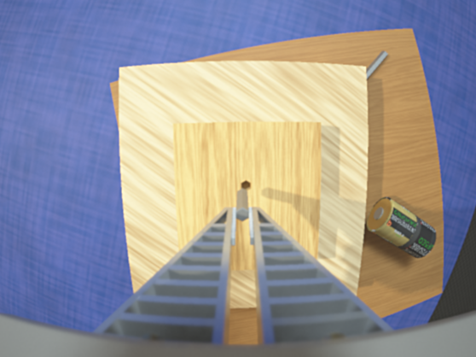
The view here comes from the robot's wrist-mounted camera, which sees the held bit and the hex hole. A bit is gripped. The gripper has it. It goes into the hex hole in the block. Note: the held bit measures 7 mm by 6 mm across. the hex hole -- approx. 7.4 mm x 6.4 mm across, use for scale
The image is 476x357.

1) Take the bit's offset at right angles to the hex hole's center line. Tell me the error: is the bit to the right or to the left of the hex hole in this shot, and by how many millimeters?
To the left, 3.0 millimeters

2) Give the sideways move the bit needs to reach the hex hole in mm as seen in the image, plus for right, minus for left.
+3.0 mm

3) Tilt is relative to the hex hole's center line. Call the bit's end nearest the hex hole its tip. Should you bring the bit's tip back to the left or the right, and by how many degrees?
The left, 2°

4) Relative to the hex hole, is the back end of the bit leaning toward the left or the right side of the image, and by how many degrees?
Toward the left side, 2 degrees

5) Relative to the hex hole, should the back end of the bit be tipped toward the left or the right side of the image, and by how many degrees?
Toward the right side, 2 degrees

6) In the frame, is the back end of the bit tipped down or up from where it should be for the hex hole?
down

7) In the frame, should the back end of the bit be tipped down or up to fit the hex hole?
up

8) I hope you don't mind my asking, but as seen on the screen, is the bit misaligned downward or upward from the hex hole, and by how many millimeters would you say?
Downward, 1.9 mm

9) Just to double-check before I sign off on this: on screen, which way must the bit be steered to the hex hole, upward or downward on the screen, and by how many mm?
Upward, 1.9 mm

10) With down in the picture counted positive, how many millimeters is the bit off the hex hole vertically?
1.9 mm
